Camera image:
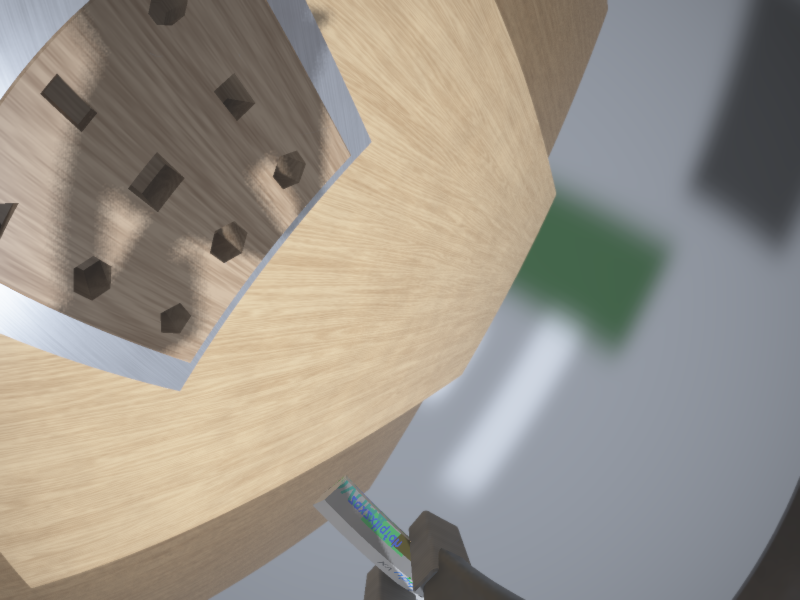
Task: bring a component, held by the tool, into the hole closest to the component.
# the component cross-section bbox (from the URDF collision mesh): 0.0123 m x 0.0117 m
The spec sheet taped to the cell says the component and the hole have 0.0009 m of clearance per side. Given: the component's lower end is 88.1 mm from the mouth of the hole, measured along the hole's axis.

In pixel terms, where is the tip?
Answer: [331, 489]

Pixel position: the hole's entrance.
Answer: [174, 319]

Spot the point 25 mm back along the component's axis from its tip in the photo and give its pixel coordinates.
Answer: [397, 553]

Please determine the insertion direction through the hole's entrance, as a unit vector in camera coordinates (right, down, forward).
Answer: [-0.77, -0.49, 0.41]

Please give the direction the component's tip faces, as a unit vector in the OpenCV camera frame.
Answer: [-0.67, -0.73, 0.15]

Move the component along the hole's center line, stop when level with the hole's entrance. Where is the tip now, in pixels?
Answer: [175, 313]

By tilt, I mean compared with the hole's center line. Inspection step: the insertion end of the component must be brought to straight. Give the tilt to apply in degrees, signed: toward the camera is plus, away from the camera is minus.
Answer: -21°

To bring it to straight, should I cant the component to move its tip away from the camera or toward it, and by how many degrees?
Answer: Tip away from the camera, 21°

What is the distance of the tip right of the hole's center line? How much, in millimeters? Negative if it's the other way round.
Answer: 2

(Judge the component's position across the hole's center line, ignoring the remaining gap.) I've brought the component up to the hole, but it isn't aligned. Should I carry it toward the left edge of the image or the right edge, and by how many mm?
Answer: The left edge, 2 mm

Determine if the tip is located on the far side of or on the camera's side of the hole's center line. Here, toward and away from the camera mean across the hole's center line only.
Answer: Camera's side
